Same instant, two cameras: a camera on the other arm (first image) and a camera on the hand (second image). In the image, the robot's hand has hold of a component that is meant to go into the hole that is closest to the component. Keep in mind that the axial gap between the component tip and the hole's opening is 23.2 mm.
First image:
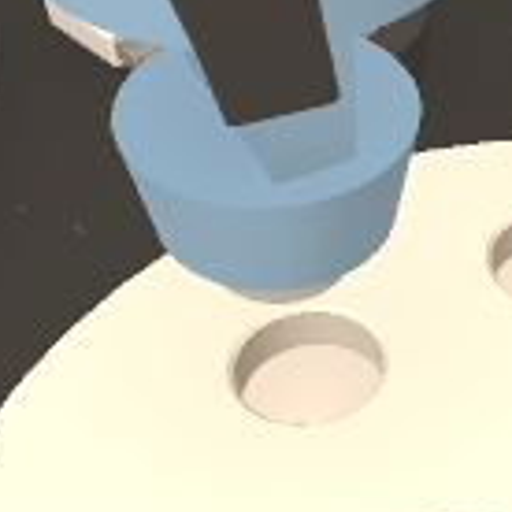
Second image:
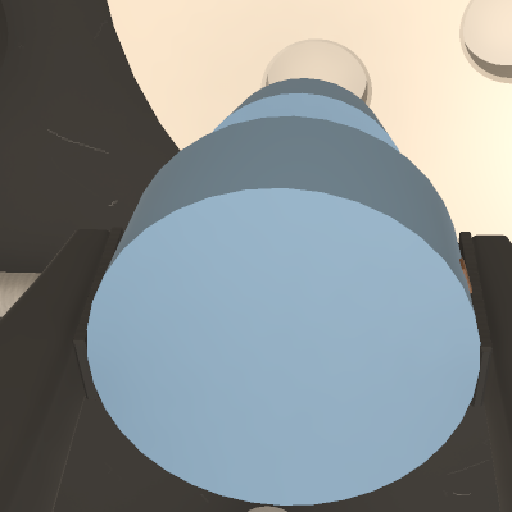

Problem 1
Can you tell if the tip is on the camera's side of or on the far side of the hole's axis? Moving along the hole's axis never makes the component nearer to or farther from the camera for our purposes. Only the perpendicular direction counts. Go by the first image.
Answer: far side
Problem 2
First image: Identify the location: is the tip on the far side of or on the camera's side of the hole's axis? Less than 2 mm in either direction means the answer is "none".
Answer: none
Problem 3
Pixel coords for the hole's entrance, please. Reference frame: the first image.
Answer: [308, 362]
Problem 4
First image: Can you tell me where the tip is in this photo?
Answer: [281, 254]
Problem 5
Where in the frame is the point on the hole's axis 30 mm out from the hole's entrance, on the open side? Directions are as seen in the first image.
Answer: [287, 226]
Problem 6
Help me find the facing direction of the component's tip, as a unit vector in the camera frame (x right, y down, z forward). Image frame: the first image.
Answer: [-0.02, 0.66, 0.75]
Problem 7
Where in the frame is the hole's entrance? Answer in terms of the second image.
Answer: [316, 91]
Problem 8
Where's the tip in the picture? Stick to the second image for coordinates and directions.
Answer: [306, 139]
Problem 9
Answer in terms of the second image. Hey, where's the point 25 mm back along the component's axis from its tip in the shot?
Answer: [301, 190]
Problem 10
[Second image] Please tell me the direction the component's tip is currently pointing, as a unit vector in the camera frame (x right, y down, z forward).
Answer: [0.03, -0.45, 0.89]
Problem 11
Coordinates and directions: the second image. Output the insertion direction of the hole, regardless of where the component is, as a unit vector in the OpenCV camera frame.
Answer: [0.02, -0.50, 0.87]
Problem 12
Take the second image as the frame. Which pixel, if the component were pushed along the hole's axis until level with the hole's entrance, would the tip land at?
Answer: [310, 97]
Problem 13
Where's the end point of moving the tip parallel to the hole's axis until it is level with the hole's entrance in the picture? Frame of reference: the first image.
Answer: [298, 356]
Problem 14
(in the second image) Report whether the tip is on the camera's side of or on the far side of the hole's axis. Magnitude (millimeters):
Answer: 1.6 mm to the far side
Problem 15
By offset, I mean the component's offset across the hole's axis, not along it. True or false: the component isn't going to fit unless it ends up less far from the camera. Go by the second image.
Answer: True
